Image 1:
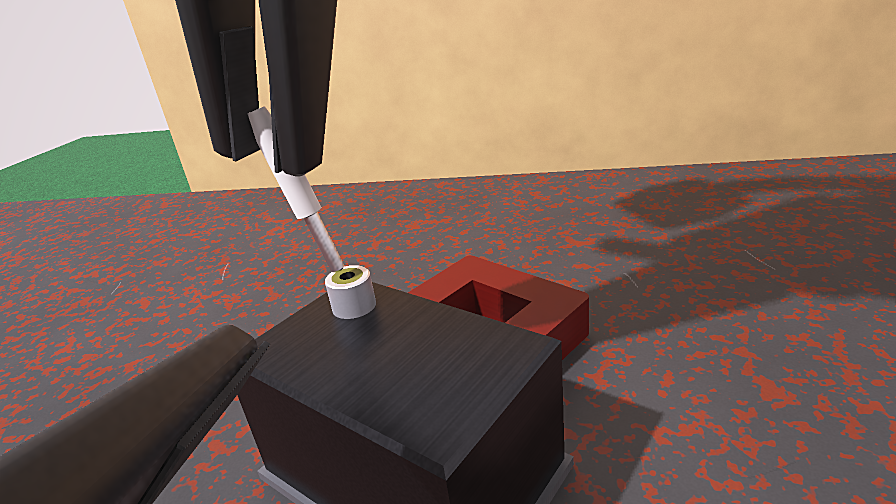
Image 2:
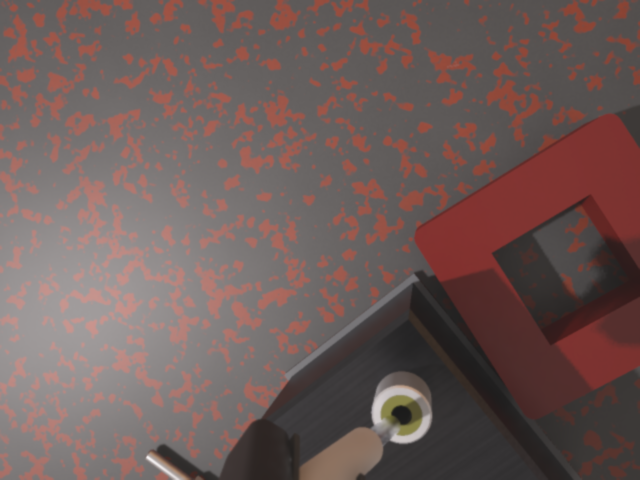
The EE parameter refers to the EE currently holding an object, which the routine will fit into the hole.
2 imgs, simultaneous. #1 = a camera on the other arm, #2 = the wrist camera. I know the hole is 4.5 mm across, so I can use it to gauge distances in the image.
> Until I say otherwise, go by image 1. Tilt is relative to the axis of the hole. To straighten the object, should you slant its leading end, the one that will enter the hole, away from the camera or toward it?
away
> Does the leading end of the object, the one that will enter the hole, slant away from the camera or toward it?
toward
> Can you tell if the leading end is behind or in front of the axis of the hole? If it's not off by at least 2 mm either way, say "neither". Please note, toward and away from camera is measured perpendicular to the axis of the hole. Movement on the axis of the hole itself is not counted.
neither
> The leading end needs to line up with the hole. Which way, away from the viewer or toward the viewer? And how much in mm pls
1.0 mm away
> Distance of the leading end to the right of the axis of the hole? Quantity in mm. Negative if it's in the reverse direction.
-1.9
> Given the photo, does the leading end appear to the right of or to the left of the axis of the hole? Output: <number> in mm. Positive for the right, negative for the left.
-1.9
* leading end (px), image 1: (338, 269)
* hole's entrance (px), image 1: (347, 275)
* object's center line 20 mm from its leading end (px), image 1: (305, 205)
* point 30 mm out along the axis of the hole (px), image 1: (323, 175)
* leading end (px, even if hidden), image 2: (391, 424)
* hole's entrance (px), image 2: (401, 415)
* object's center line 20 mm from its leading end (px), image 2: (360, 450)
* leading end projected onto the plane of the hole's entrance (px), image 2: (392, 419)
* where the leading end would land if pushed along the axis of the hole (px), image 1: (340, 279)
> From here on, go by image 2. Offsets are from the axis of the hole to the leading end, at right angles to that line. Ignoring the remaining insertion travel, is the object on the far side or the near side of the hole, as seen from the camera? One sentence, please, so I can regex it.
It is on the far side.
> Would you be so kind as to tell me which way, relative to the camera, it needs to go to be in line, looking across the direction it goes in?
Toward the camera
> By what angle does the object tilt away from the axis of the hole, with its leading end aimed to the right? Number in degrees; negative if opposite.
14
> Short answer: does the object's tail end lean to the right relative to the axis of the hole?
no
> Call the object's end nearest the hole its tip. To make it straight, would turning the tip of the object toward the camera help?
Yes
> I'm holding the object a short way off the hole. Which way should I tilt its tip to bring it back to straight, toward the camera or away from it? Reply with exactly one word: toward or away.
toward
